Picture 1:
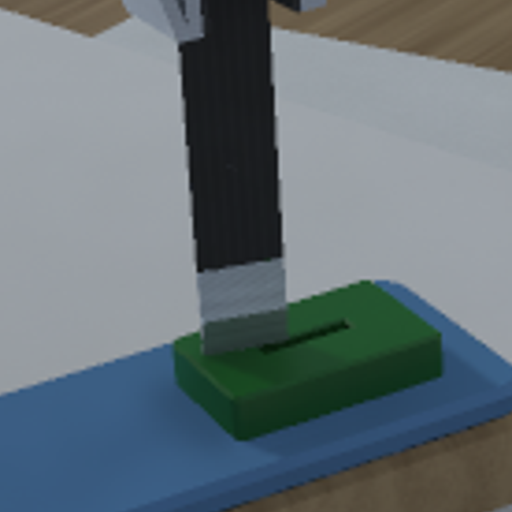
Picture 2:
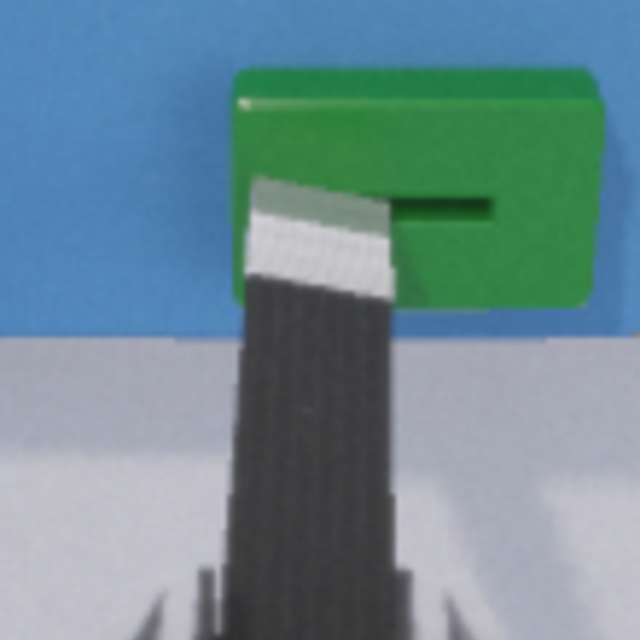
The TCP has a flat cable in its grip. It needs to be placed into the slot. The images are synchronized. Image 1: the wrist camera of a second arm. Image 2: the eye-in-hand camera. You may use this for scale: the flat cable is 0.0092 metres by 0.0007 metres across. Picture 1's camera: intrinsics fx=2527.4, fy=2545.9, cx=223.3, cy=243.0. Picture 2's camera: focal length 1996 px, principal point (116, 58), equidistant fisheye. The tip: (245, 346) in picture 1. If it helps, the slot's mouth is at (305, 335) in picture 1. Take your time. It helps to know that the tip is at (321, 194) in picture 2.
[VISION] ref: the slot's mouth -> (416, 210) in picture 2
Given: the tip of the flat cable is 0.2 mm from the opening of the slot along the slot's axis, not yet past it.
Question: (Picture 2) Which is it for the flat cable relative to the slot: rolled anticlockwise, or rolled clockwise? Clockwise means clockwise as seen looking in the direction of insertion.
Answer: Clockwise
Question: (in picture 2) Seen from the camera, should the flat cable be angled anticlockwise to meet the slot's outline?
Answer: Yes
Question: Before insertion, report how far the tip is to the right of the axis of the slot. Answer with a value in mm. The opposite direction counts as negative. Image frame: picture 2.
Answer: -6.2
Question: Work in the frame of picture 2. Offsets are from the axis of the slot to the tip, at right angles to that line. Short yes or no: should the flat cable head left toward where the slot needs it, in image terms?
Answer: No
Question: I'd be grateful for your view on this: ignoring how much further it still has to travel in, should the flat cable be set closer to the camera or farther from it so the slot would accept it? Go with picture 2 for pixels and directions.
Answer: farther
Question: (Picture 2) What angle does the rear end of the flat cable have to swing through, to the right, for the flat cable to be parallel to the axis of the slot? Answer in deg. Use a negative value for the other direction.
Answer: 1
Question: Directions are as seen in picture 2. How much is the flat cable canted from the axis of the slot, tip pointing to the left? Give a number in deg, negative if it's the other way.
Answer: -1
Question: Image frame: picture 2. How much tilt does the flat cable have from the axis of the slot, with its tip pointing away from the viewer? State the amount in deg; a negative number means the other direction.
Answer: -6
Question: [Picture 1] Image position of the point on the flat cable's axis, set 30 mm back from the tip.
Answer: (228, 90)
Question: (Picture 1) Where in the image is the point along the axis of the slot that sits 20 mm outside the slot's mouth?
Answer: (289, 160)
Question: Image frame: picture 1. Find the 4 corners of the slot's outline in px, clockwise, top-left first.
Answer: (258, 346), (343, 319), (352, 325), (265, 352)
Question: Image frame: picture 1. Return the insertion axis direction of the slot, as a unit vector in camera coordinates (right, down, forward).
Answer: [0.09, 0.90, 0.43]
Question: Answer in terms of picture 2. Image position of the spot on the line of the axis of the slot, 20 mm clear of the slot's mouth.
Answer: (430, 386)
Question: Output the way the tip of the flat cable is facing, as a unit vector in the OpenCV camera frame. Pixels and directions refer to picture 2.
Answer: [0.10, -0.53, 0.85]
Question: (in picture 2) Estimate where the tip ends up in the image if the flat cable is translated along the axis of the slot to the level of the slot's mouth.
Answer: (321, 192)
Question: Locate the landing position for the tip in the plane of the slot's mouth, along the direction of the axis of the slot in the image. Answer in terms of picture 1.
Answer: (245, 347)
